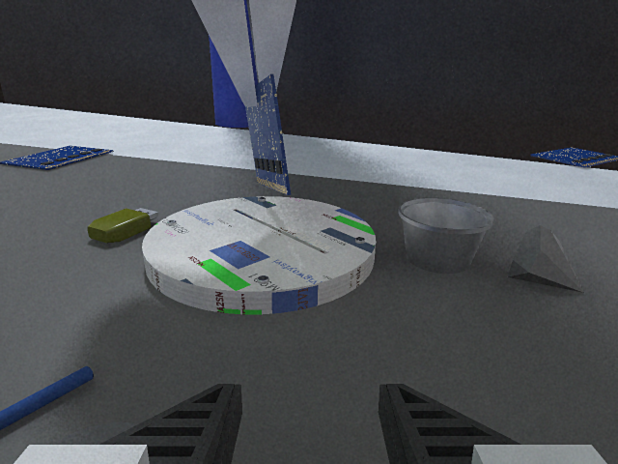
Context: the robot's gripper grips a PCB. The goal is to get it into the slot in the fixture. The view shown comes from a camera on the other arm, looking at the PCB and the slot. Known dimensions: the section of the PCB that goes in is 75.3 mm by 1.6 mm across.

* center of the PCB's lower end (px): [271, 188]
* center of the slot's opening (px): [275, 228]
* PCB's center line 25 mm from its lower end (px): [264, 142]
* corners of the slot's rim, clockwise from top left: [233, 209], [237, 208], [327, 251], [324, 253]
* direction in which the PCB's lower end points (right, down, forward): [0.13, 0.96, 0.23]

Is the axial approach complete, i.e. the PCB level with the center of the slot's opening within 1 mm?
no
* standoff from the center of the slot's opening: 14.7 mm
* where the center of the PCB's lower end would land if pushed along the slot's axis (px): [272, 212]
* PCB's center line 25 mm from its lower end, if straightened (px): [271, 143]

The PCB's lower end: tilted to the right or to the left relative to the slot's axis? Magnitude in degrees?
8° right

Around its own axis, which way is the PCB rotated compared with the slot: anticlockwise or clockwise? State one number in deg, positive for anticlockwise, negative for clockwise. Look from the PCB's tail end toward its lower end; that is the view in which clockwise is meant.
-24

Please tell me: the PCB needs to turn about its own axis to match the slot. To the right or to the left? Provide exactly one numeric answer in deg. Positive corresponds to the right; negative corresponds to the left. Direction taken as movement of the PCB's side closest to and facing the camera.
24

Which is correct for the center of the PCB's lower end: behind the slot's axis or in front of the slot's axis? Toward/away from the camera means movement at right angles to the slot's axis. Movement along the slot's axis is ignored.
behind

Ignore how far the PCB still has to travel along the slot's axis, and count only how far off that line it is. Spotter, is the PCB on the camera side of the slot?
No

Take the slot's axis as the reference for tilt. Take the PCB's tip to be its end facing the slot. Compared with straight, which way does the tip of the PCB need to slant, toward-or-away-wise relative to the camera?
Away from the camera

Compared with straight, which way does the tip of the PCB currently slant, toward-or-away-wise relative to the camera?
Toward the camera

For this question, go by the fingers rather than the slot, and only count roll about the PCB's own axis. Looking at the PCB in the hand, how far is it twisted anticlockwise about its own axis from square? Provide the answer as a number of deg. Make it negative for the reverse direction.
9
